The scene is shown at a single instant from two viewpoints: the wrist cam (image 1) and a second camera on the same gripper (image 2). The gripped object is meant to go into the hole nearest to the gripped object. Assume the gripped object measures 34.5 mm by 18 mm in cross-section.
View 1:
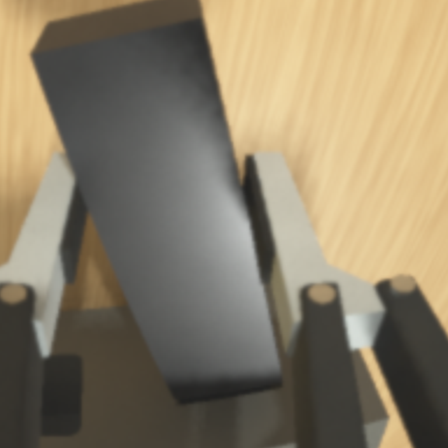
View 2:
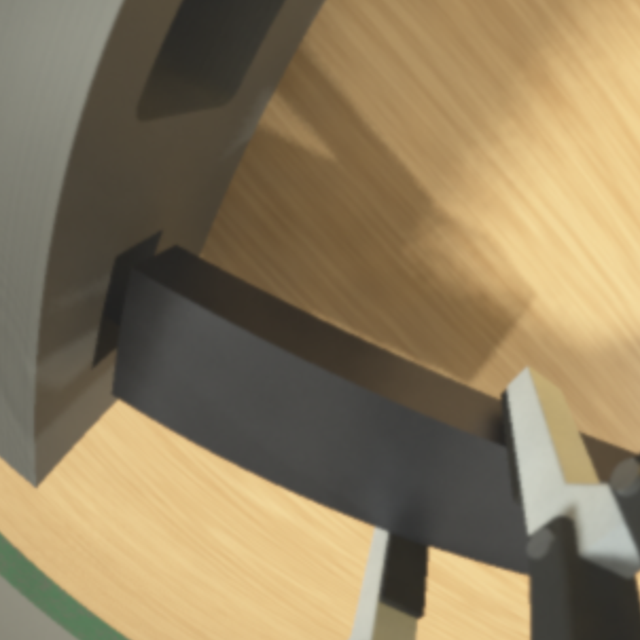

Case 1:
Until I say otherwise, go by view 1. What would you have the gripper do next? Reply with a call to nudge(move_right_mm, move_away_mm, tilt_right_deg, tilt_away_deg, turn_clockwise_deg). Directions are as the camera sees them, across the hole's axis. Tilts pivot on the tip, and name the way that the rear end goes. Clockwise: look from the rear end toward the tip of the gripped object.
nudge(-0.2, 1.7, 7, 0, -5)
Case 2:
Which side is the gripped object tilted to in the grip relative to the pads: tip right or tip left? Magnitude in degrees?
13 degrees right
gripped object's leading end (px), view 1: (226, 370)
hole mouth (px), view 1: (226, 376)
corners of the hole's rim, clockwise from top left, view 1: (171, 363), (271, 347), (283, 387), (176, 405)
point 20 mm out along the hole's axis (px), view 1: (222, 344)
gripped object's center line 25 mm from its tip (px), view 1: (212, 328)
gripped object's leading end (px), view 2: (140, 320)
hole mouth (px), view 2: (124, 301)
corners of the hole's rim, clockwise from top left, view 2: (115, 256), (163, 228), (131, 334), (91, 370)
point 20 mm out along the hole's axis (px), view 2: (189, 348)
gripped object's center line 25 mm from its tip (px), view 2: (231, 371)
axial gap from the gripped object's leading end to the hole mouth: 7 mm
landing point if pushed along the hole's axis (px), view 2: (119, 304)
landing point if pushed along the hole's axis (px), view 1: (227, 380)
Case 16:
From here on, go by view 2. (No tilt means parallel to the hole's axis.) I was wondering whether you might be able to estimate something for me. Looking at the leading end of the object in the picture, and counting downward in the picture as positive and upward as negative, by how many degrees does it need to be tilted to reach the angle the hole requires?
-5°
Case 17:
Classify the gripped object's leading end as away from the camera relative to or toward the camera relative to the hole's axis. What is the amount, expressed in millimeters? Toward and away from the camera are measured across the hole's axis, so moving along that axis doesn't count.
1 mm toward
